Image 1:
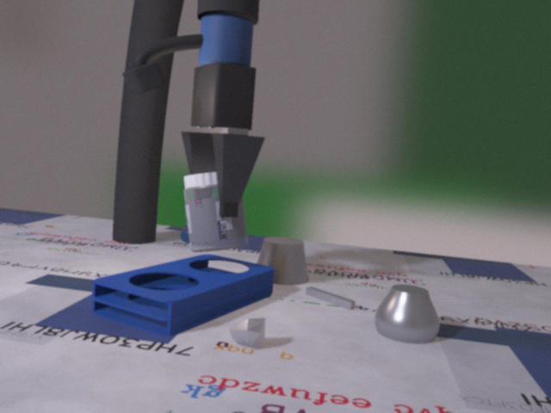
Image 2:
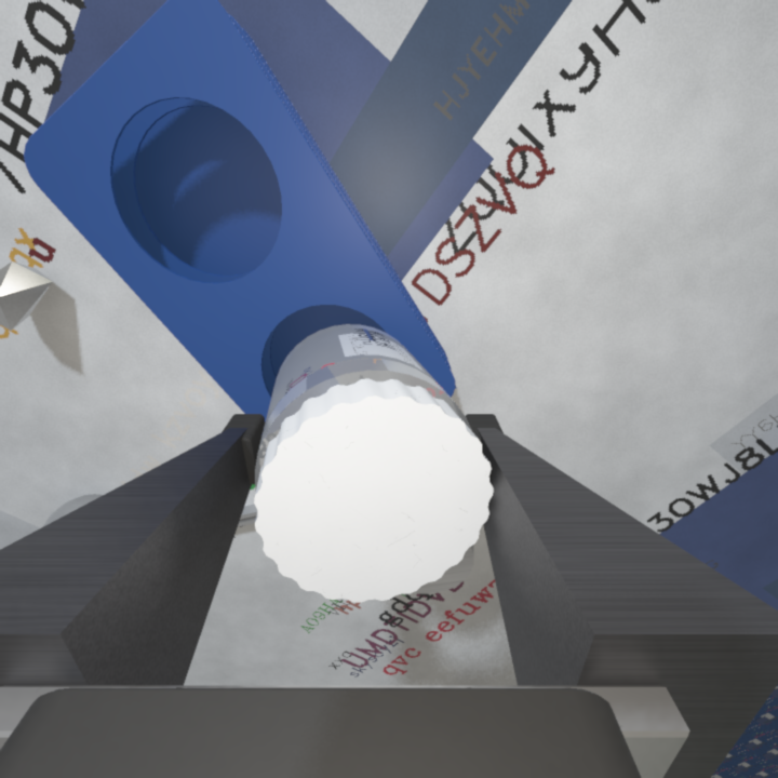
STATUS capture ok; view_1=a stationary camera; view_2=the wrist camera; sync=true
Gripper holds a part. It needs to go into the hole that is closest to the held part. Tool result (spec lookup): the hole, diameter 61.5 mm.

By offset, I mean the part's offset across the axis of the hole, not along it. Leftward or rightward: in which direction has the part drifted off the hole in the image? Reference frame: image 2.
Rightward

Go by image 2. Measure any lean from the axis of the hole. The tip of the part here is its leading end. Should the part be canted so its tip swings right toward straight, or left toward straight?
Right

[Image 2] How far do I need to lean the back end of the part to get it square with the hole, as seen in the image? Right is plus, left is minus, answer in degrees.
-8°

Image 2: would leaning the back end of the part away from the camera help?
yes
